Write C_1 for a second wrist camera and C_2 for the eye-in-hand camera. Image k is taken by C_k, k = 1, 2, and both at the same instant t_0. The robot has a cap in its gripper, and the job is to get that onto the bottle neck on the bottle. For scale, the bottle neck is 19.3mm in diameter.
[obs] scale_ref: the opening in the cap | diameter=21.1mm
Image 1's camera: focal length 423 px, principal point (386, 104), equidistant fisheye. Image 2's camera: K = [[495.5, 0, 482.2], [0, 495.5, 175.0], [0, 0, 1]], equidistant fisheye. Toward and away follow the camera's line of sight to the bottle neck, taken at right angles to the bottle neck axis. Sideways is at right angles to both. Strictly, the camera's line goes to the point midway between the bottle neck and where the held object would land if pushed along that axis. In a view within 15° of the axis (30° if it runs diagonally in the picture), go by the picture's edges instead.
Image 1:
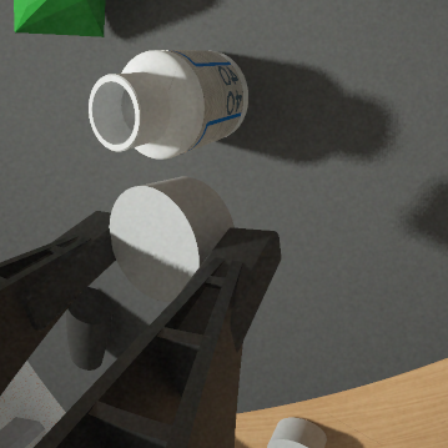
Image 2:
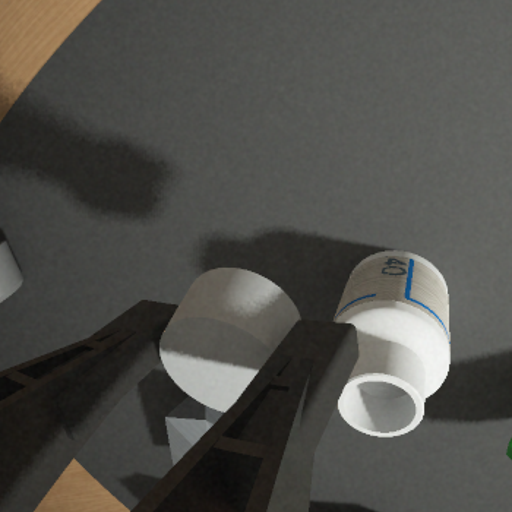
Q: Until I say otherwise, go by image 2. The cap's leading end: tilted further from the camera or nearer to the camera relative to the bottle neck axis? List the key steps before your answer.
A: Leading end at (243, 317)
10 mm back along its center line: (229, 352)
If it were straight, that would be at (225, 346)
The difference has a component of 4.0 px further from the camera
At about 4.04 px/mm, that's 4.0 / 4.04 = 1.0 mm
Its tail end leans asin(1.0 / 10) = 6° that way, so its leading end points nearer to the camera
=> Nearer
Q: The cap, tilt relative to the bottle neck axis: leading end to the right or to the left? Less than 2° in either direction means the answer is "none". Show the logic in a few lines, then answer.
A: Leading end at (243, 317)
10 mm back along its center line: (229, 352)
If it were straight, that would be at (225, 346)
The difference has a component of 4.7 px to the right
At about 5.47 px/mm, that's 4.7 / 5.47 = 0.9 mm
Its tail end leans asin(0.9 / 10) = 5° that way, so its leading end points to the left
=> Left
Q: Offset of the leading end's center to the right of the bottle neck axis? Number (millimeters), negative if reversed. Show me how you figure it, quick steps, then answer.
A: Leading end at (243, 317), bottle neck at (379, 408)
Gap along the axis ≈ 3.5 mm
Pushed straight on, it lands at (249, 308)
Its miss has a component of 156.9 px to the left
Scale that way ≈ 4.84 px/mm
Offset = 156.9 / 4.84 = 32.4 mm
=> -32.4
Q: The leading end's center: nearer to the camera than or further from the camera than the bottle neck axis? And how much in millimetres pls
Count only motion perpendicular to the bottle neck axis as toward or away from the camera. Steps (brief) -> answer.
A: Image 2: leading end at (243, 317), bottle neck at (379, 408)
Image 1: leading end at (191, 228), bottle neck at (112, 113)
Let g be the gap along the axis, d the offset away from image 2's camera, and s the offset to the right in image 2
s ≈ -32.4 mm
In image 2 it looks -11.7 mm out along the axis: 0.69 g + 0.71 d + 0.15 s = -11.7
In image 1 it looks -11.8 mm out along the axis: 0.7 g - 0.39 d + 0.59 s = -11.8
Solving: g = 3.3 mm, d = -12.8 mm
=> Nearer, 12.8 mm
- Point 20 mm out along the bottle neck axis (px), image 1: (53, 125)
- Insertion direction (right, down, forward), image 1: [0.12, -0.11, 0.99]
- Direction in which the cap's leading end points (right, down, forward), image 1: [0.16, 0.02, 0.99]
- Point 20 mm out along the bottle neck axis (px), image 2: (370, 477)
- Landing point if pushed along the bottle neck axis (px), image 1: (198, 223)
